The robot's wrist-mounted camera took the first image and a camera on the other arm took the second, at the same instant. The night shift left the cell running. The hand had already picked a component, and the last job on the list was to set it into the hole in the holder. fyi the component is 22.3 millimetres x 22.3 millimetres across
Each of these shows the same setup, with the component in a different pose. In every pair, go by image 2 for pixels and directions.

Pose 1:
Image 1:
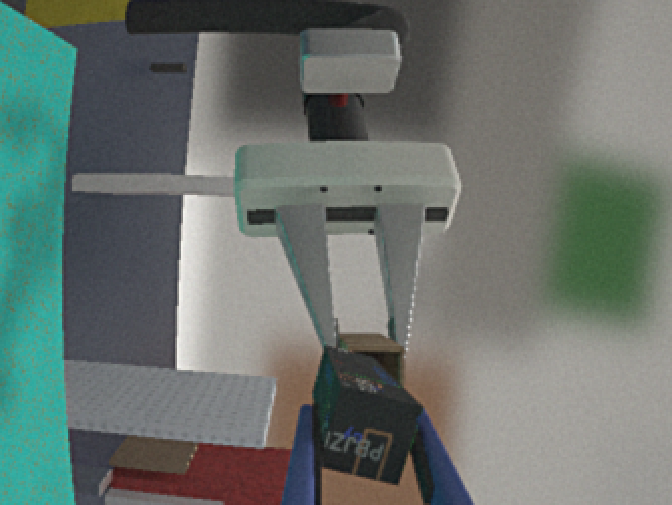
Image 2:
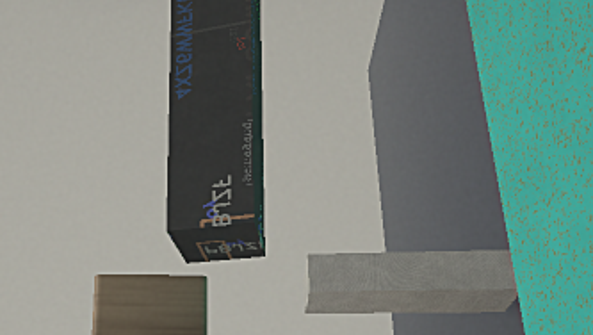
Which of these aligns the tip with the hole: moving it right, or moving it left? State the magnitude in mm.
17 mm left
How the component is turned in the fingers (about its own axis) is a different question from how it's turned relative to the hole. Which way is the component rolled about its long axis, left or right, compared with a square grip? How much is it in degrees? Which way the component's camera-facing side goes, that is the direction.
15° left
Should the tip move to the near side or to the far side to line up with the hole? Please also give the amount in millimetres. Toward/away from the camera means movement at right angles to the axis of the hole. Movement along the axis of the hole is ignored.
2 mm to the far side
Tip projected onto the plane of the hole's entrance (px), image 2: (217, 291)

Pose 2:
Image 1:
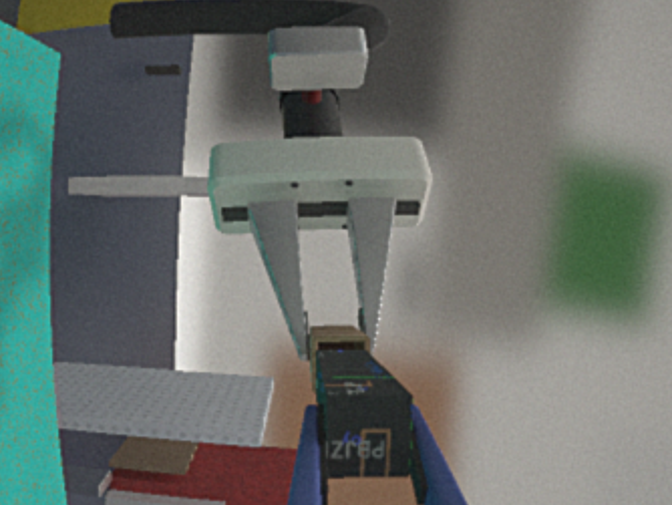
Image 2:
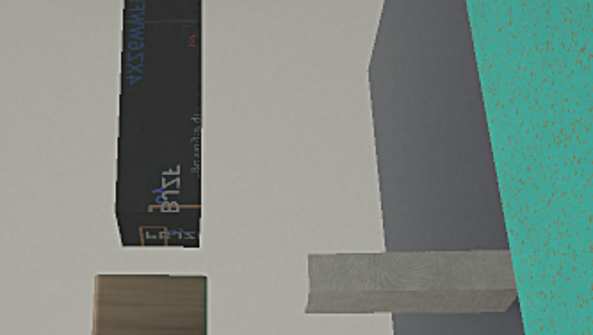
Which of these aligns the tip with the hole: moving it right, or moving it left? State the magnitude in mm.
1 mm left
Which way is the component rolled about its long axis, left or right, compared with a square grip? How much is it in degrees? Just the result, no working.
0°
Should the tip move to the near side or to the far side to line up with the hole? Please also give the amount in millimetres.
2 mm to the near side
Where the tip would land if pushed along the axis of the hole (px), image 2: (157, 295)

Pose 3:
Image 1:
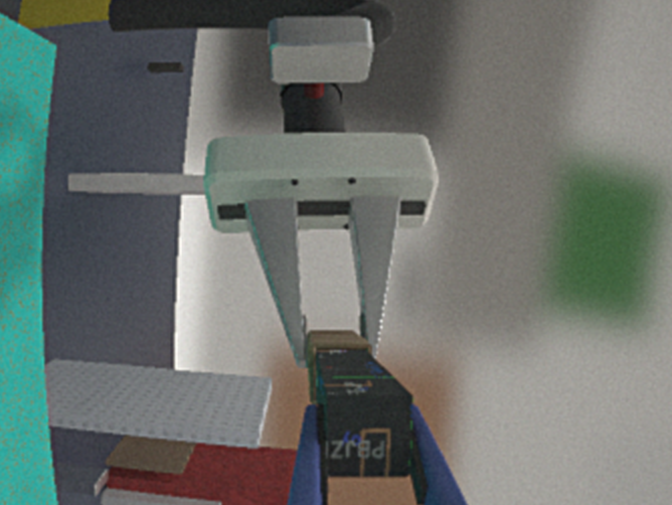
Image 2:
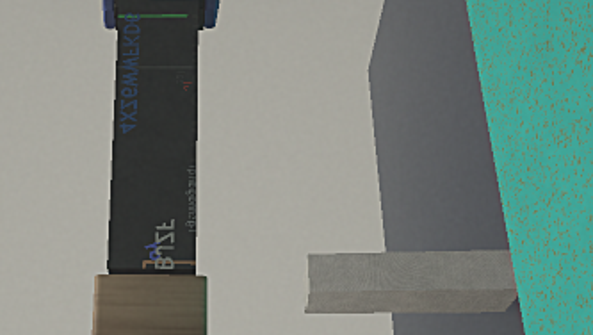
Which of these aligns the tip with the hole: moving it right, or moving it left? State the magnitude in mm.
0 mm
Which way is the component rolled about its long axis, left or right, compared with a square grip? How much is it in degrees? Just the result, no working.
0°
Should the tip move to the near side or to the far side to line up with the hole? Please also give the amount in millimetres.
0 mm
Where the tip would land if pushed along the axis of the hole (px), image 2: (152, 293)

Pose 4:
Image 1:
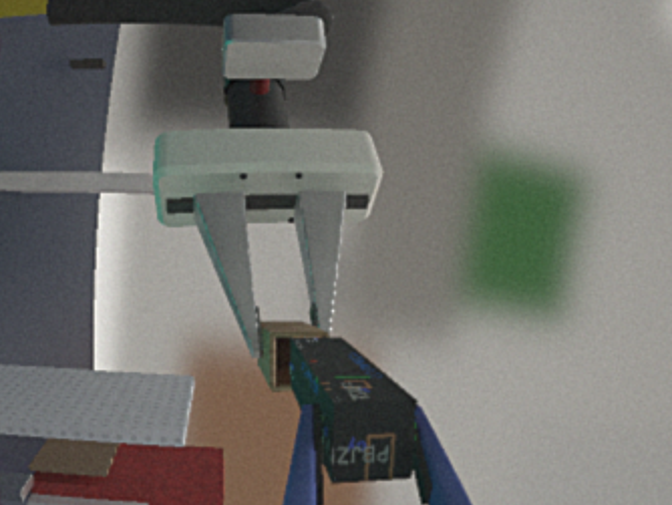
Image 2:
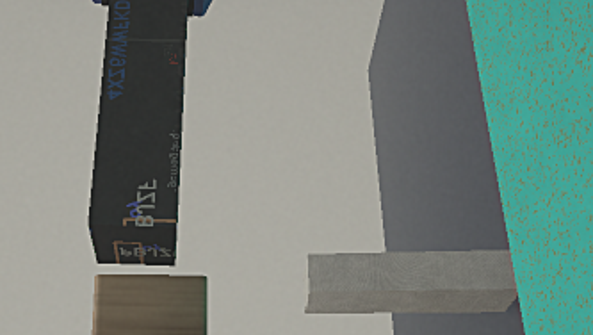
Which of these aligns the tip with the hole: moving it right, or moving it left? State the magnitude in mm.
5 mm right
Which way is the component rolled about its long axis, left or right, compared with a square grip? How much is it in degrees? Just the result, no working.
1° left
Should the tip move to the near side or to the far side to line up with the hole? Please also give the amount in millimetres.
1 mm to the far side
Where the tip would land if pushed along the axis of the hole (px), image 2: (132, 291)
